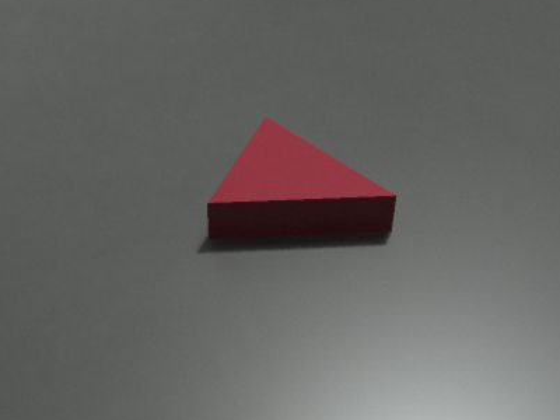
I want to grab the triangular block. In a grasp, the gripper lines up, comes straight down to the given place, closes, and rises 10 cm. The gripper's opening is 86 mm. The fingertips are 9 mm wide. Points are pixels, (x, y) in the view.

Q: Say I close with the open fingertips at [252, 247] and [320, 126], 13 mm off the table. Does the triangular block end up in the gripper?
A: Yes.
